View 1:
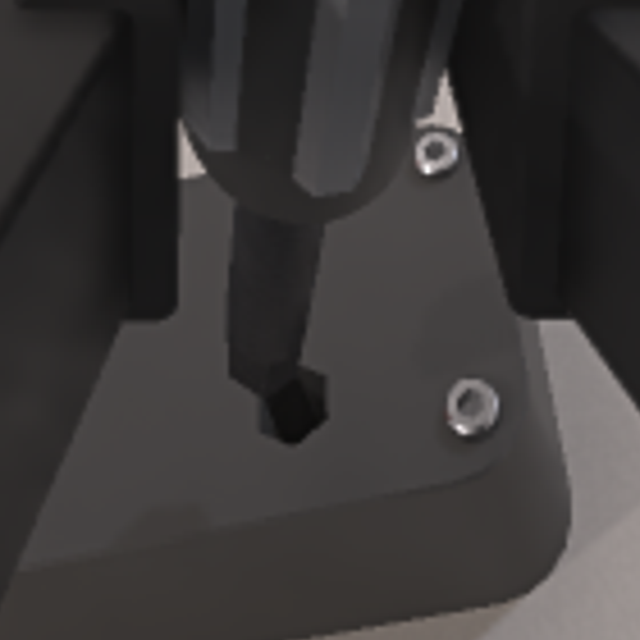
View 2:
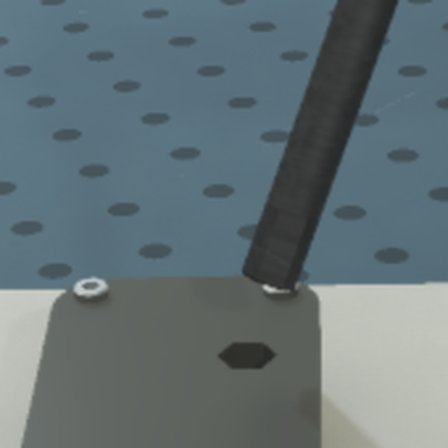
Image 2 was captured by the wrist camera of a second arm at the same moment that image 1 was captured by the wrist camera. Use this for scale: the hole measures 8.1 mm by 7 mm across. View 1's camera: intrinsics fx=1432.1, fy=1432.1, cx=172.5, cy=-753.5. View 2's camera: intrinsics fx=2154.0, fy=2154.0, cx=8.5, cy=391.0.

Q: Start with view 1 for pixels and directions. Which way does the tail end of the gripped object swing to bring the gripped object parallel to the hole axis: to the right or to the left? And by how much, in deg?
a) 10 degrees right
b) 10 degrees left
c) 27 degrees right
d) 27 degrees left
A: b

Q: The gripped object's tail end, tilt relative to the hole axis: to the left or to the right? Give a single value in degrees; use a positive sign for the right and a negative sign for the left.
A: 10

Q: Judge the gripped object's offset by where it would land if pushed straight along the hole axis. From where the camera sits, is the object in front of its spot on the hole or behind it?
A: in front

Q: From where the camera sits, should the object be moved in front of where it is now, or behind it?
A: behind

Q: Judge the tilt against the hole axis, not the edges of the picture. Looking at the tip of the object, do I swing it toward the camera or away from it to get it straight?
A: Toward

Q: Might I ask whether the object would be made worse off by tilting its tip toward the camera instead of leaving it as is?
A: No

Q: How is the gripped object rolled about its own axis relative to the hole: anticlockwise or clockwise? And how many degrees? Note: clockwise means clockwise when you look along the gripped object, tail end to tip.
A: 0 degrees
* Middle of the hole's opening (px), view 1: x=293, y=403
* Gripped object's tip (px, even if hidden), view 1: x=261, y=353
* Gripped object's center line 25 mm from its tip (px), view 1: x=275, y=248
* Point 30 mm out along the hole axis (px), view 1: x=192, y=172
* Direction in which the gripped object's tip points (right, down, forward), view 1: [-0.01, 0.81, 0.59]
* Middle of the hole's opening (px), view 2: x=247, y=355
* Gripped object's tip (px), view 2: x=267, y=283
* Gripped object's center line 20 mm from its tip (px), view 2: x=319, y=137
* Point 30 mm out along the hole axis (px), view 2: x=241, y=149
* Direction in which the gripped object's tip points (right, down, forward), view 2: [-0.31, 0.93, 0.21]
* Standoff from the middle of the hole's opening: 11 mm
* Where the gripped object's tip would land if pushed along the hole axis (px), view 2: x=268, y=354
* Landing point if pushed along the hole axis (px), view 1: x=296, y=434

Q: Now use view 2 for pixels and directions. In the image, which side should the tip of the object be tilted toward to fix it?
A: Right
